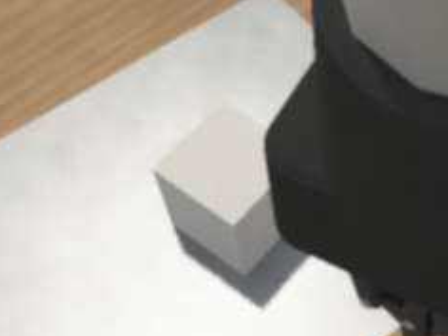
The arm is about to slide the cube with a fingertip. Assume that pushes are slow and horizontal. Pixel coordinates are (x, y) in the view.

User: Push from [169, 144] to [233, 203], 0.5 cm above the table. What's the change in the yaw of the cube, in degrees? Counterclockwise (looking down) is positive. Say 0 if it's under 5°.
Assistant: 0
